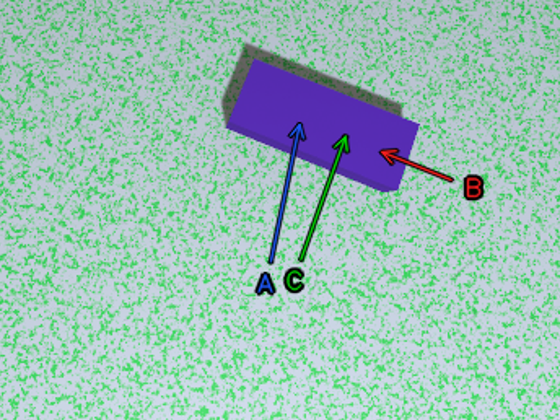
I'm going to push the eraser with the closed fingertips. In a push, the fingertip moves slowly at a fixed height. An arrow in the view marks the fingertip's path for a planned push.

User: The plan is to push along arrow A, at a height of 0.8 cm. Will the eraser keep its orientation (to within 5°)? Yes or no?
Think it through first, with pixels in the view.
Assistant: The push goes from (270, 262) to (299, 124).
In the view, it goes mostly up.
The center of mass is at (319, 126).
The push's line passes left of the center of mass.
Pushing up, left of the center of mass, turns it clockwise.
Answer: No
